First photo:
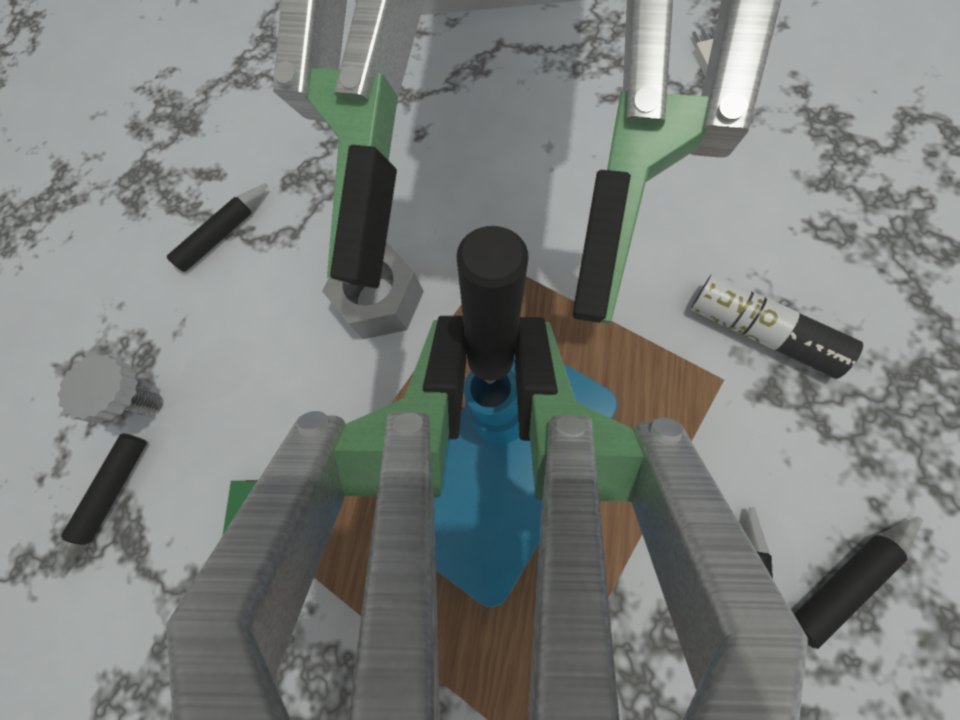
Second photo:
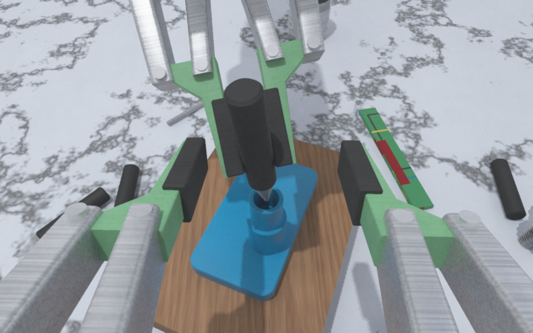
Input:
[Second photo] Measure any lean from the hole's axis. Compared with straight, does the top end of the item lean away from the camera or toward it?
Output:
toward

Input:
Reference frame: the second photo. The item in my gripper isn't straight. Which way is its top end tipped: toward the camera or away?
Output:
Toward the camera.

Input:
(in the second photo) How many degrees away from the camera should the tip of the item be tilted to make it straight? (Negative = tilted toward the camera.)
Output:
-3°

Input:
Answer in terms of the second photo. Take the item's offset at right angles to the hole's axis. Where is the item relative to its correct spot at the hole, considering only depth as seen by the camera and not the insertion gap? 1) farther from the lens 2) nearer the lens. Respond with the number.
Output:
2

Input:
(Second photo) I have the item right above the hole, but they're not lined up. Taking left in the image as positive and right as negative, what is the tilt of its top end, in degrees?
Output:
5°

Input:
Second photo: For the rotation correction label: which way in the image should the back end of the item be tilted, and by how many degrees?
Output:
Right, 5°

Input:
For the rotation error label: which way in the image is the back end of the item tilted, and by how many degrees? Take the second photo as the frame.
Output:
Left, 5°
